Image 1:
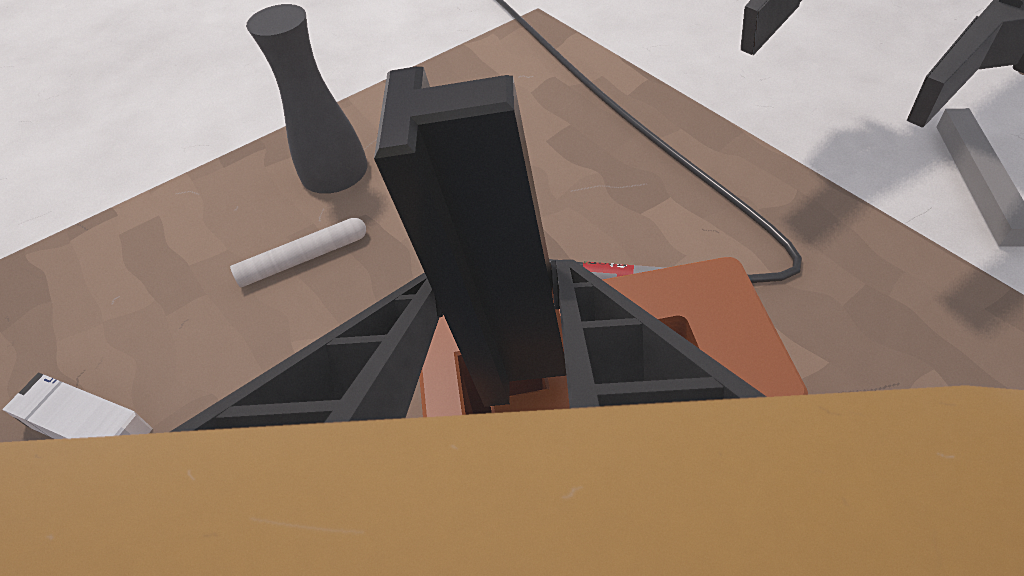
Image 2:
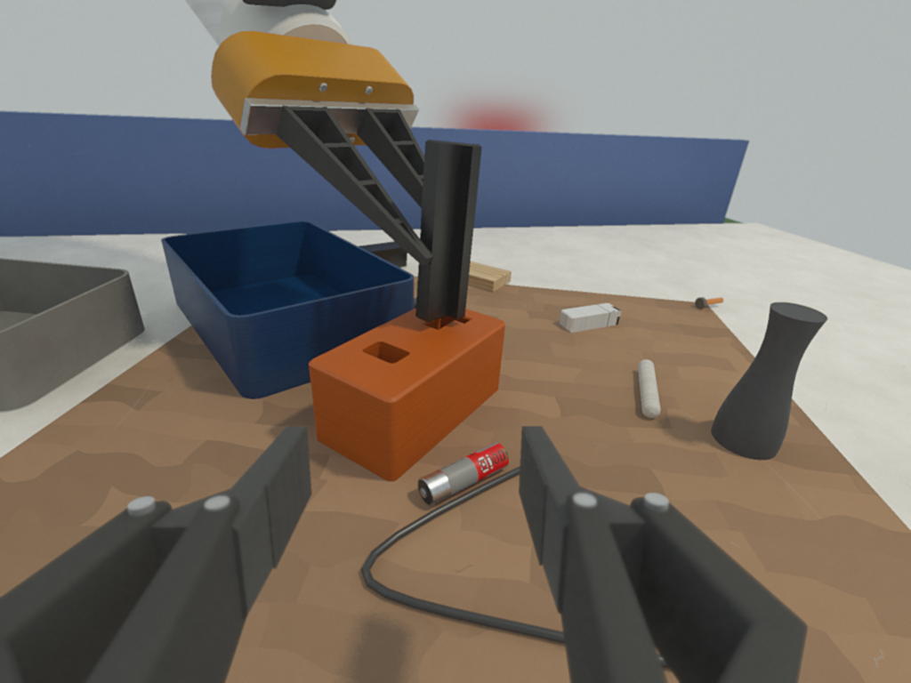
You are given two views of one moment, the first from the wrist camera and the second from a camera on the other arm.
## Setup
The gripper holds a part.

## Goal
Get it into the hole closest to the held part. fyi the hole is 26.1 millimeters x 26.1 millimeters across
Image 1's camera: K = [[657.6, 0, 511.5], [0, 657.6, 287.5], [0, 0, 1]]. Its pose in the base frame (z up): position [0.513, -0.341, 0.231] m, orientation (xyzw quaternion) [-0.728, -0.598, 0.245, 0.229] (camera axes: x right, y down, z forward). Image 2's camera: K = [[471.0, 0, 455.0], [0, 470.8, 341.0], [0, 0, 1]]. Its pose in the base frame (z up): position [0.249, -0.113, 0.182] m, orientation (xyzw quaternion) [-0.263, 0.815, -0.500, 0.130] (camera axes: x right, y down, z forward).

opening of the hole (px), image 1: (502, 380)
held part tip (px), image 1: (526, 366)
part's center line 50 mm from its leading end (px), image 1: (496, 267)
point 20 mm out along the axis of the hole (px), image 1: (496, 344)
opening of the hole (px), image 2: (443, 319)
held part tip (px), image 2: (436, 316)
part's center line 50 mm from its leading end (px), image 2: (441, 236)
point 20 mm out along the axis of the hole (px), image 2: (444, 290)
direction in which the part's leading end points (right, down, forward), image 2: [-0.09, 0.92, 0.39]
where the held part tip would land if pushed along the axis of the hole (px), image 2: (435, 323)
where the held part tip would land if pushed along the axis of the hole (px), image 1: (527, 375)
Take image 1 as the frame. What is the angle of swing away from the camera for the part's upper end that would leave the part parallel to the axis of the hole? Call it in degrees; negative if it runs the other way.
+1
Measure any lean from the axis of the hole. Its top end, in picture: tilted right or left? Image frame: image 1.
left
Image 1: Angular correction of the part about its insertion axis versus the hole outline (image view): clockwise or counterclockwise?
counterclockwise
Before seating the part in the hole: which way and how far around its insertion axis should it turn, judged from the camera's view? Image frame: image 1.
counterclockwise 9°
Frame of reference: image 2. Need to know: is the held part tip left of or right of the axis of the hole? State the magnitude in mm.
left, 4.5 mm
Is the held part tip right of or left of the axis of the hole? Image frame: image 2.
left
